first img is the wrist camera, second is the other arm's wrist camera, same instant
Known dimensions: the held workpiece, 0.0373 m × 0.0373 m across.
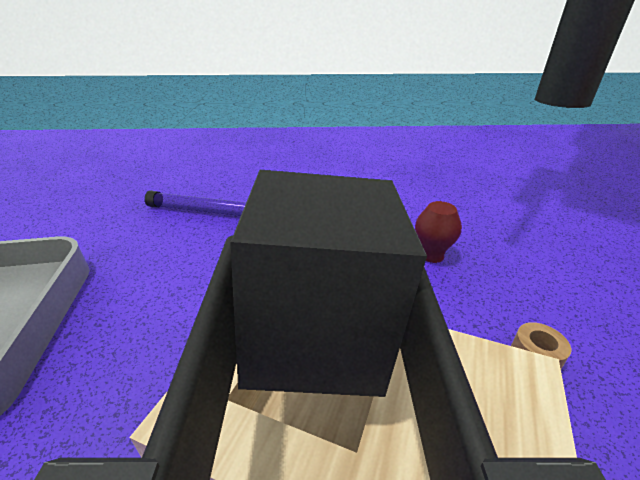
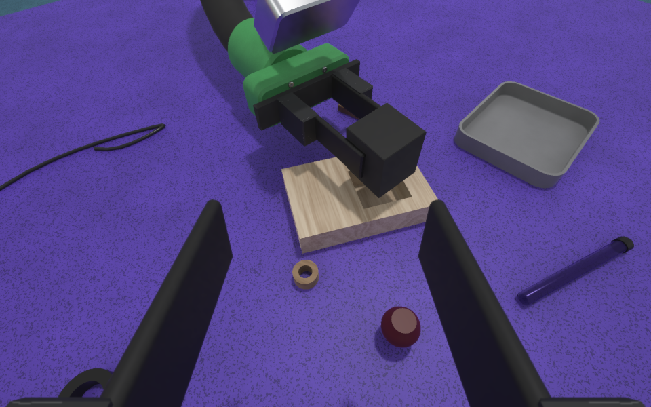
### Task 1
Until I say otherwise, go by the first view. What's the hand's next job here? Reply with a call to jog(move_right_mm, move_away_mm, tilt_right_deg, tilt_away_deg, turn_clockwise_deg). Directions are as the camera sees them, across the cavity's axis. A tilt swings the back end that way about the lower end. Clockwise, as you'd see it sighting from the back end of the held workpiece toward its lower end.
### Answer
jog(0.4, 1.0, -5, -3, 22)
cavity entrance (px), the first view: [314, 367]
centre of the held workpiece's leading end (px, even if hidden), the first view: [313, 338]
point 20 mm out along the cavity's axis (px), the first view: [314, 324]
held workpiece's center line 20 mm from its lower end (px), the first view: [319, 285]
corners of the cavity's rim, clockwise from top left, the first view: [286, 308], [390, 339], [356, 452], [226, 399]
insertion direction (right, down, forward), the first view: [0.00, 0.83, 0.56]
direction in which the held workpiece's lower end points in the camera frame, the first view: [-0.09, 0.85, 0.52]
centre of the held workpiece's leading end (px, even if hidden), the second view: [380, 170]
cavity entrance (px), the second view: [378, 183]
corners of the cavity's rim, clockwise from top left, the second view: [347, 171], [392, 161], [412, 196], [363, 208]
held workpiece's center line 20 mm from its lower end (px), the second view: [382, 153]
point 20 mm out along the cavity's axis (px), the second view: [381, 166]
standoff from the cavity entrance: 15.0 mm
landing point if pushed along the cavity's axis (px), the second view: [378, 182]
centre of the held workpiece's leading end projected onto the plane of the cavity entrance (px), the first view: [313, 369]
